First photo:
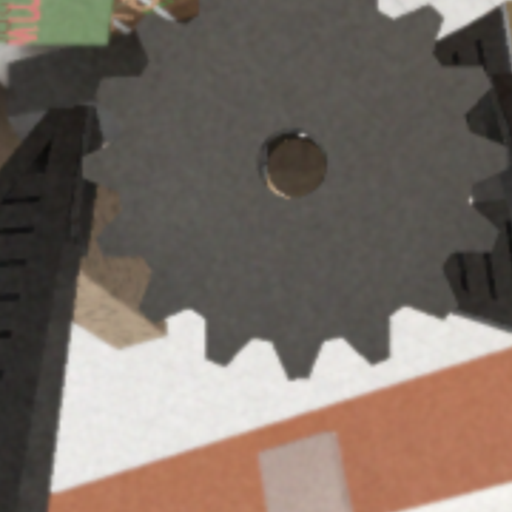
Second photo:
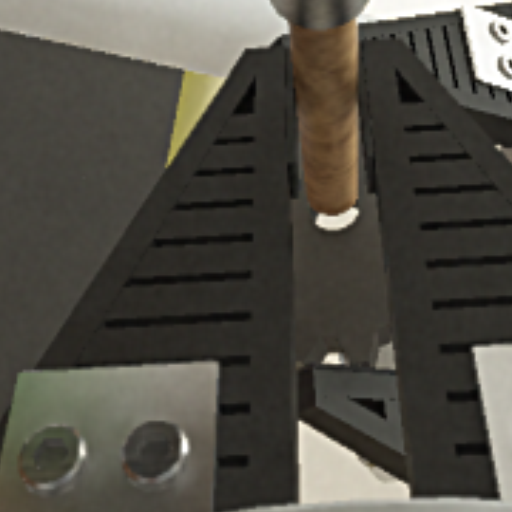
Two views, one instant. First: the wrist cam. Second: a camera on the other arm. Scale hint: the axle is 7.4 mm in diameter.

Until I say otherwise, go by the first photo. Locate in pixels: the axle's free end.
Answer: [297, 168]
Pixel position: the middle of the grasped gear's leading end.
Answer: [292, 165]
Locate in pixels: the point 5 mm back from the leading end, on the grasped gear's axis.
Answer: [292, 163]
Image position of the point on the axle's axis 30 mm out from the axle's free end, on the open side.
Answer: [306, 131]
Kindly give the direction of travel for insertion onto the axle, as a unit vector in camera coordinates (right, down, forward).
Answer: [0.04, 0.20, 0.98]
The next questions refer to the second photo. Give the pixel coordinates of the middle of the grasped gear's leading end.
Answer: [333, 204]
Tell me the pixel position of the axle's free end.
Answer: [331, 192]
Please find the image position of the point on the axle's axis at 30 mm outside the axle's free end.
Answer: [336, 268]
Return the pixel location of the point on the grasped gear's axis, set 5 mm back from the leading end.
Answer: [337, 216]
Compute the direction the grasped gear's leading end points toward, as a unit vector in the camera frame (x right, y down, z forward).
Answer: [-0.15, -0.53, -0.83]
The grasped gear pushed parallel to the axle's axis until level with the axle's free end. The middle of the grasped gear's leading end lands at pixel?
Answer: [332, 187]
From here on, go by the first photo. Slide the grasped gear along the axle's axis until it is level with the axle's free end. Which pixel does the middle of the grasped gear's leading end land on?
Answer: [291, 170]
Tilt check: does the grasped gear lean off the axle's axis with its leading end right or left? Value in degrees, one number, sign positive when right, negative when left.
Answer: +2
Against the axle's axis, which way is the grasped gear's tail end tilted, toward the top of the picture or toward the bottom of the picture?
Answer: Down
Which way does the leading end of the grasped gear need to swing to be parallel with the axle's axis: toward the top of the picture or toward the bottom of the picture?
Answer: Down
